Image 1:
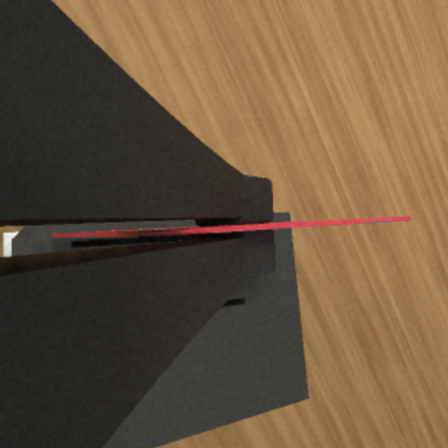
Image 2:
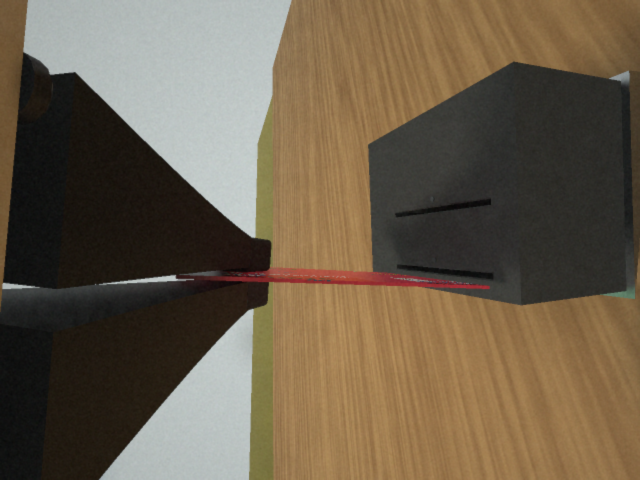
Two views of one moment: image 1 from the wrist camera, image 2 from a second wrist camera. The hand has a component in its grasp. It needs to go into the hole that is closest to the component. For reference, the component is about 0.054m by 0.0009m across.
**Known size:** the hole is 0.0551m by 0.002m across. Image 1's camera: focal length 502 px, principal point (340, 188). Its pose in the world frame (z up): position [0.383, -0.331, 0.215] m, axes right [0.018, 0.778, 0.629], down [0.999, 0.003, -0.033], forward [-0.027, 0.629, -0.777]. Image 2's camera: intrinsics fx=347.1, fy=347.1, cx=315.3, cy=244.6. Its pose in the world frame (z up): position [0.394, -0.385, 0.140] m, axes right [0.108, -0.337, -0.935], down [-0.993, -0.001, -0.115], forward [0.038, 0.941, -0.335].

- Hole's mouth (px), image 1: (164, 238)
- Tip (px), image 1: (151, 230)
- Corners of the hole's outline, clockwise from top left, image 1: (72, 240), (238, 231), (239, 236), (73, 247)
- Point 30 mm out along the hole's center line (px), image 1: (201, 226)
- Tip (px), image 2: (428, 279)
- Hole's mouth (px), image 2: (435, 270)
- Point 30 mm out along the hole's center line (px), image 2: (367, 276)
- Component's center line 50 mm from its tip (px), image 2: (299, 273)
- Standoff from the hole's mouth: 8.6 mm
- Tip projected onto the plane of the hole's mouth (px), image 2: (447, 277)
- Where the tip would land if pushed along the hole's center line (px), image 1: (142, 233)

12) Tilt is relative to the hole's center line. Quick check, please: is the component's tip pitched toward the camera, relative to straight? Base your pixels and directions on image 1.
No

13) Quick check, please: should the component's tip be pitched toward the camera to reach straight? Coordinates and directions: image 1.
Yes

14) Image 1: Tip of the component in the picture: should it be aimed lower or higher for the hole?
lower

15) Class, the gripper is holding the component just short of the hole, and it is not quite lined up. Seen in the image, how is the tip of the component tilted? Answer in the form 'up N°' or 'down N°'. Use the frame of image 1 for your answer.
up 6°

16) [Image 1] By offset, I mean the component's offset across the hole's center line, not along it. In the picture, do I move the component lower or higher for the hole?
Move it lower in the picture.

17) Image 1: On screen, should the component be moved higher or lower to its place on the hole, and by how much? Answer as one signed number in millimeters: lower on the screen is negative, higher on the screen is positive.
-3.9 mm

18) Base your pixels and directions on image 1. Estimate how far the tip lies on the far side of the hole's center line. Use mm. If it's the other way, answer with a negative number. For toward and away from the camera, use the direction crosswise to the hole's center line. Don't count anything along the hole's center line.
-6.0

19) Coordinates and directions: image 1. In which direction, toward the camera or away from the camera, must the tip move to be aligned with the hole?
Away

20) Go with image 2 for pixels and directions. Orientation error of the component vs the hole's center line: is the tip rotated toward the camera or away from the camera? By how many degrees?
Away, 3°

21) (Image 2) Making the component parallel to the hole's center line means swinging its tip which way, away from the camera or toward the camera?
Toward
